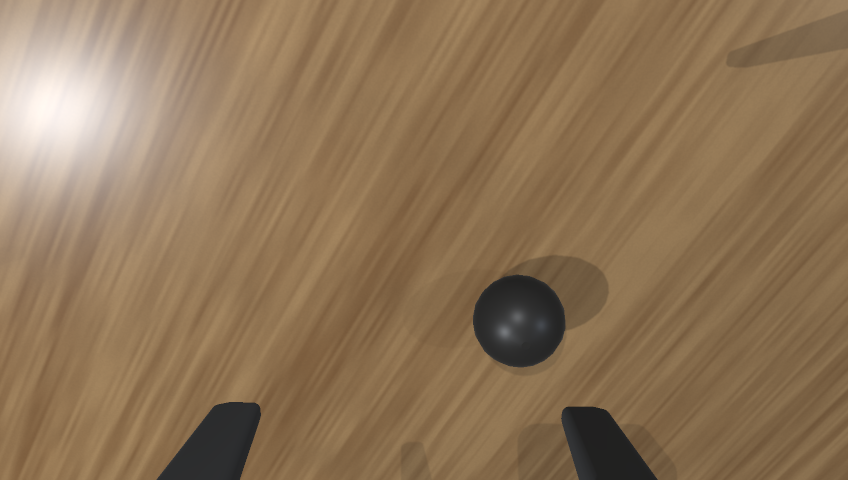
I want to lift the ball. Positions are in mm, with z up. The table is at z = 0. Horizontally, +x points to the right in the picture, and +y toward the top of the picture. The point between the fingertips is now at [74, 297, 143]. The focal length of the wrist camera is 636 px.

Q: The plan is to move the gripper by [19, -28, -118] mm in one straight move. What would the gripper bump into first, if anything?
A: Nothing
